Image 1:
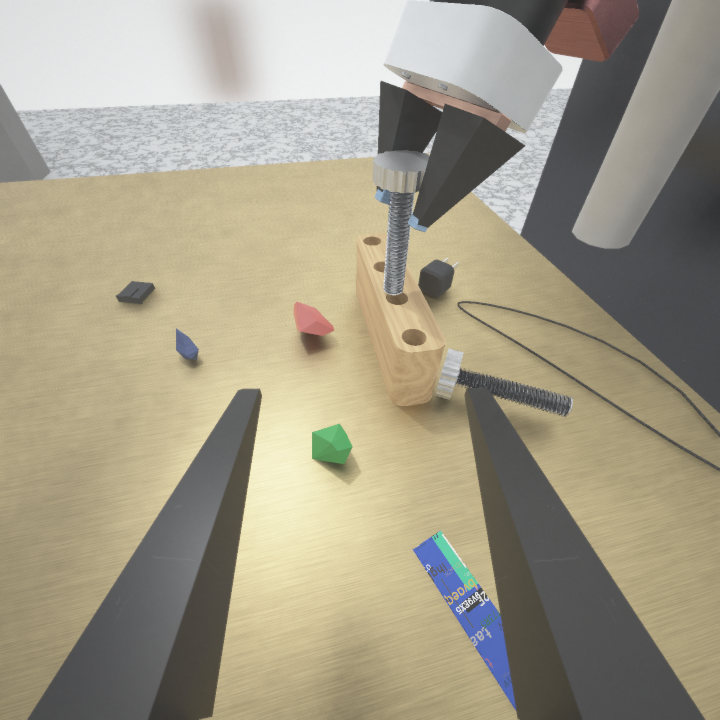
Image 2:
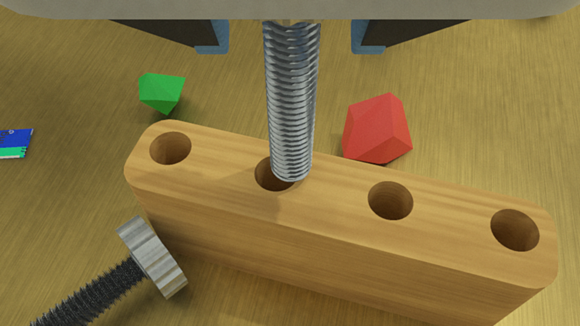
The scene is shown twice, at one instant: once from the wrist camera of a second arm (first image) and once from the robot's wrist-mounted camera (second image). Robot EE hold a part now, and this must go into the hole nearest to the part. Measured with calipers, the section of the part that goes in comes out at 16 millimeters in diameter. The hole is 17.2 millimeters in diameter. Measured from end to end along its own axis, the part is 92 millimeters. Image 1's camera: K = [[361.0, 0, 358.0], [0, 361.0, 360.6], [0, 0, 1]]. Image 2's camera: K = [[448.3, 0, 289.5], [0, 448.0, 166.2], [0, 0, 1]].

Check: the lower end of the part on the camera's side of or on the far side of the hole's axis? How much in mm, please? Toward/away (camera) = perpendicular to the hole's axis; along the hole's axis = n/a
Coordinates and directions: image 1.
Far side, 4.6 mm

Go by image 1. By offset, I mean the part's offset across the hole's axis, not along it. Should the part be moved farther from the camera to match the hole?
No
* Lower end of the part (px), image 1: [393, 289]
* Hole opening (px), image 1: [397, 298]
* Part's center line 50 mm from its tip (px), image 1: [399, 228]
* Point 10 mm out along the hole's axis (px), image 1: [398, 287]
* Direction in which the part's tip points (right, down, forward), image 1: [-0.01, 0.69, 0.73]
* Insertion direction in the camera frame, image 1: [-0.01, 0.69, 0.73]
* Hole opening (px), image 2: [276, 172]
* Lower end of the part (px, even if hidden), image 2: [291, 166]
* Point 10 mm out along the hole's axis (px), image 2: [275, 158]
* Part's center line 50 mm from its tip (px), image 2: [291, 69]
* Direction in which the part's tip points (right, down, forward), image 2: [0.00, 0.57, 0.82]
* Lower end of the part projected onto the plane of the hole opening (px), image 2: [290, 171]
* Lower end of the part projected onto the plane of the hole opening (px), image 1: [392, 294]
